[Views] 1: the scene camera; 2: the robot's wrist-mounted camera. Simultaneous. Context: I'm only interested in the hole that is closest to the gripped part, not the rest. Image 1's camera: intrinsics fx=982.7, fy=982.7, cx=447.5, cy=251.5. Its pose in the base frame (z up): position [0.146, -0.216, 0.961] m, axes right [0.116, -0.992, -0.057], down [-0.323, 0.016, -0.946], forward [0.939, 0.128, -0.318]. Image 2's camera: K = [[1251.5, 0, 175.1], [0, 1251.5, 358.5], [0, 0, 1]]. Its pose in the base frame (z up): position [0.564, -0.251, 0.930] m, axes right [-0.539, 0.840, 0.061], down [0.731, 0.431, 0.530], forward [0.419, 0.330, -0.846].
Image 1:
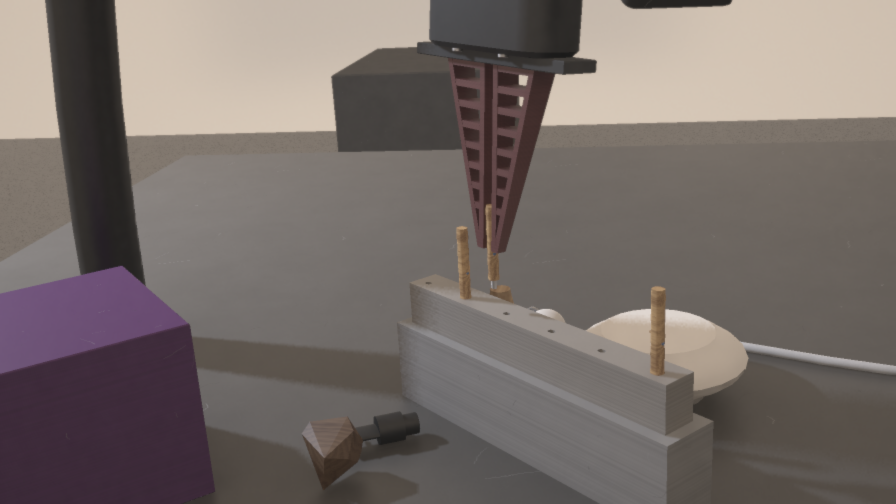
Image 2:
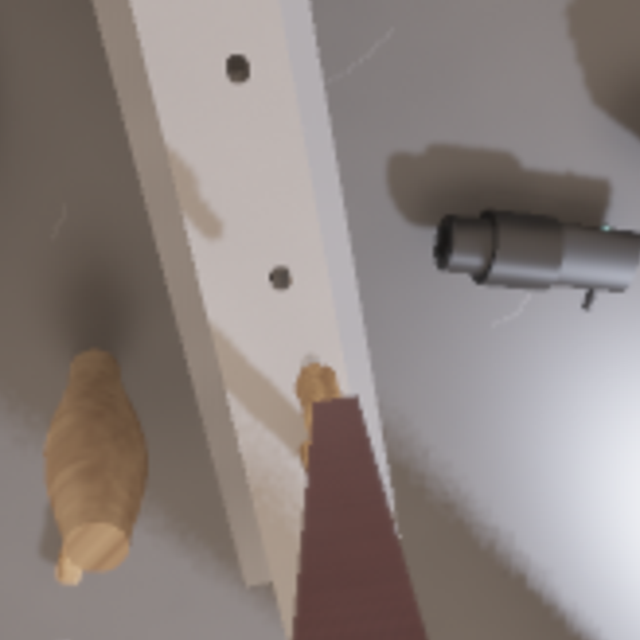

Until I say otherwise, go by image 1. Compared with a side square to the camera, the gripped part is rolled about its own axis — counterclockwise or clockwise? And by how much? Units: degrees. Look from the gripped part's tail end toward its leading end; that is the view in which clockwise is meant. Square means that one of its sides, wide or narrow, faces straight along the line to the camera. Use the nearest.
Can't tell exactly from this view: somewhere between 10° clockwise and 54° counterclockwise. I'd look again from closer, or from another side.

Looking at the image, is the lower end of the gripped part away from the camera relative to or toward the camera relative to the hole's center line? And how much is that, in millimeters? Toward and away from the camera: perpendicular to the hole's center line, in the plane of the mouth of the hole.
Away, 5.1 mm

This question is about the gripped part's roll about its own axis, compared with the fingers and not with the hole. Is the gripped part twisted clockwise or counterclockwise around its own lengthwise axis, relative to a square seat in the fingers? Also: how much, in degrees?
Can't tell exactly from this view: somewhere between 36° clockwise and 3° counterclockwise. A closer look or another angle would help.

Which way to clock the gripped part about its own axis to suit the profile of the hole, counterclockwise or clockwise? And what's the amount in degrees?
Unclear from this view: somewhere between 7° counterclockwise and 46° counterclockwise. I'd look again from closer, or from another side.
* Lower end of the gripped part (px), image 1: (494, 287)
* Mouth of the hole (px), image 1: (506, 313)
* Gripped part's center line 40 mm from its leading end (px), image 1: (491, 216)
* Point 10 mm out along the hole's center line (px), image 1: (505, 295)
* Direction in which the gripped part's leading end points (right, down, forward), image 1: [0.05, 0.93, 0.35]
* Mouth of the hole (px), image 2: (280, 278)
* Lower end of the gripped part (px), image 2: (309, 364)
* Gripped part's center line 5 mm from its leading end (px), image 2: (315, 381)
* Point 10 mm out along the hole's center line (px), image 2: (290, 311)
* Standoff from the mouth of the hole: 12.8 mm
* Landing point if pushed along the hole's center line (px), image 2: (296, 319)
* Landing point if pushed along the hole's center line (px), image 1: (495, 310)
